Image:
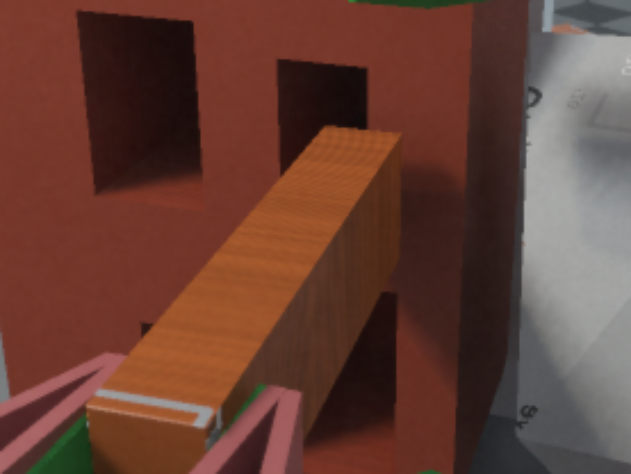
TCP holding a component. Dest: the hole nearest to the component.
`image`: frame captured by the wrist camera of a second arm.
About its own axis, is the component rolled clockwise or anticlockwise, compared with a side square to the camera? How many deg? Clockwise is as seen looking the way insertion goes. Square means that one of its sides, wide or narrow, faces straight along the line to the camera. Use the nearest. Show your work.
Across its tip, its midline runs from x=326, y=187 to x=401, y=196
Square to the camera, that would run from x=331, y=170 to x=395, y=213
So it's rolled about 30° anticlockwise
=> 30° anticlockwise

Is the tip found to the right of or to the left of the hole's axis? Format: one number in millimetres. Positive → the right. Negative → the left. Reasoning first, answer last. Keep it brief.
Tip at x=363, y=192, hole at x=322, y=134
Gap along the axis ≈ 5.0 mm
Pushed straight in, it lands at x=373, y=178
Its miss has a component of 51.0 px to the right
Scale that way ≈ 6.46 px/mm
Offset = 51.0 / 6.46 = 7.9 mm
=> 7.9

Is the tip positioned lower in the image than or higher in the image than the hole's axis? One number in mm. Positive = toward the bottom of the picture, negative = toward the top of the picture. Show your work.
Tip at x=363, y=192, hole at x=322, y=134
Gap along the axis ≈ 5.0 mm
Pushed straight in, it lands at x=373, y=178
Its miss has a component of 38.4 px toward the bottom of the picture
Scale that way ≈ 6.25 px/mm
Offset = 38.4 / 6.25 = 6.1 mm
=> 6.1

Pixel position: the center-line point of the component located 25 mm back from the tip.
x=309, y=273

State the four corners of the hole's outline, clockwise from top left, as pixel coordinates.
x=276, y=58, x=367, y=67, x=367, y=208, x=280, y=196

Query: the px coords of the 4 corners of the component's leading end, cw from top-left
x=325, y=125, x=402, y=133, x=400, y=256, x=327, y=247

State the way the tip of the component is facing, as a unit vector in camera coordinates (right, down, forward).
[0.25, -0.37, 0.89]

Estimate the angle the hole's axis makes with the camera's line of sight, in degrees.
29

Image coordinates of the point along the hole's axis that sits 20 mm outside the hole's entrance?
x=271, y=187

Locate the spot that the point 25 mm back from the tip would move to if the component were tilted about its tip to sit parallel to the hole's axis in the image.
x=302, y=271

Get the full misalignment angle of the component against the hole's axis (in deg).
2

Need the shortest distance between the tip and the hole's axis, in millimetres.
10.0
